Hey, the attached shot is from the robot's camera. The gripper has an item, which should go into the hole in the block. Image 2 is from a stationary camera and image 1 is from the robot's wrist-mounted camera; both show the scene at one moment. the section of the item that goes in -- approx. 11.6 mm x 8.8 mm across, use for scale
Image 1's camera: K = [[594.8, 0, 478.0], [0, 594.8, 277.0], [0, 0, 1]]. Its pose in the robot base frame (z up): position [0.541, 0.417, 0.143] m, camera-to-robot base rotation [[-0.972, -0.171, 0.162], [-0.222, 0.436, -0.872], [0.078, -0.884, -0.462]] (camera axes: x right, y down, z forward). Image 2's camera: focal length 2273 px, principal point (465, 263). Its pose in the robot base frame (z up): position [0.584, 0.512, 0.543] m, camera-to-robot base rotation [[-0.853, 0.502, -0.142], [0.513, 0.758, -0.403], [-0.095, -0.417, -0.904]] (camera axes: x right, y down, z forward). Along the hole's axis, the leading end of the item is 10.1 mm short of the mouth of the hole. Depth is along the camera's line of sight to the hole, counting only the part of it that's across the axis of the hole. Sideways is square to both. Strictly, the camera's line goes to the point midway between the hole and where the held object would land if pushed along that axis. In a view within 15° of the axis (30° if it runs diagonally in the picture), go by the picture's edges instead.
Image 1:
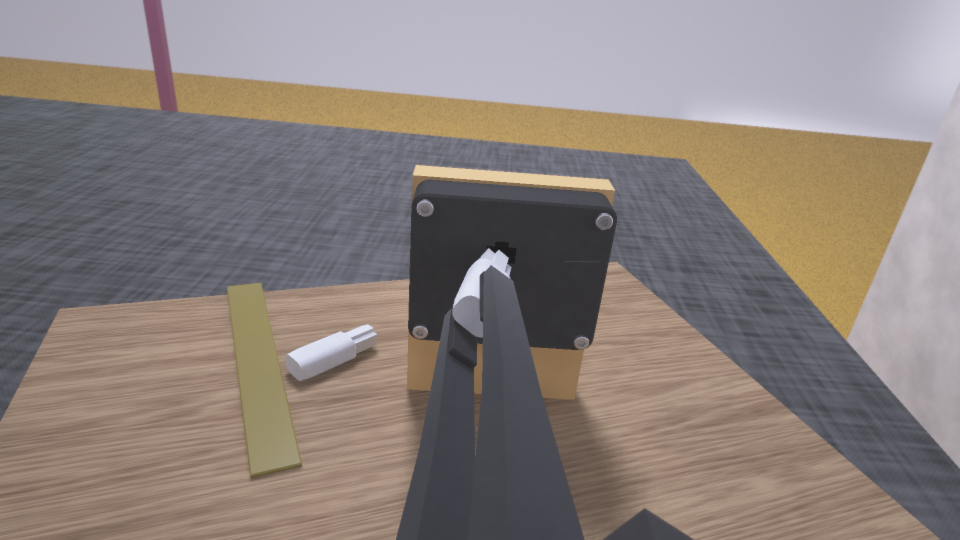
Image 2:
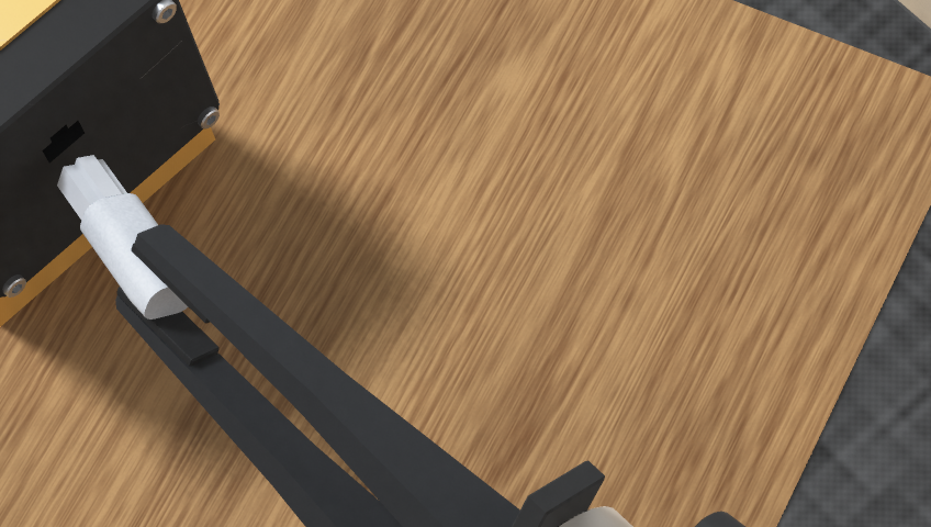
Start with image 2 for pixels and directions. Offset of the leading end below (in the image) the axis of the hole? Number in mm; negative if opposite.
2.6
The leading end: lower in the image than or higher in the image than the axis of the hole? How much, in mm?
2.6 mm lower
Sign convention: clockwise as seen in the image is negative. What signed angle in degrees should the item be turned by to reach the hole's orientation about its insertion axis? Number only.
35
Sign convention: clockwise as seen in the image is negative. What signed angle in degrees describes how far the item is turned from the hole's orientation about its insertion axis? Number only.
-35
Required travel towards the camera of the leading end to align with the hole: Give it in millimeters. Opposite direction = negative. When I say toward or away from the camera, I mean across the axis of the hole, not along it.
-1.4
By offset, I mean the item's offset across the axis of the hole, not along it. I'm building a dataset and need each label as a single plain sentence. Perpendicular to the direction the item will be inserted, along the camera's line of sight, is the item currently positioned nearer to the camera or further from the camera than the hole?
It is positioned nearer to the camera.
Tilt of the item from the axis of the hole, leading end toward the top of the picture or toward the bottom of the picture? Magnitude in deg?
8° up
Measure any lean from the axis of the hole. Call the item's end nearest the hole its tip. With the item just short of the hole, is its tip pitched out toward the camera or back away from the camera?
Back away from the camera
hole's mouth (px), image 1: (500, 254)
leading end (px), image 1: (494, 263)
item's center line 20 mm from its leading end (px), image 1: (487, 283)
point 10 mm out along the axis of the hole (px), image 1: (501, 265)
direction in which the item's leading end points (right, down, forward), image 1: [0.15, -0.38, 0.91]
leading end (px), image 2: (79, 171)
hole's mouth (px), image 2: (63, 141)
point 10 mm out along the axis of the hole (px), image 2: (88, 165)
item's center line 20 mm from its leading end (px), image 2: (118, 225)
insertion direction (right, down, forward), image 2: [-0.69, -0.63, 0.36]
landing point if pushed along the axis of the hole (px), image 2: (54, 147)
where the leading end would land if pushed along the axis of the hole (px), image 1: (494, 252)
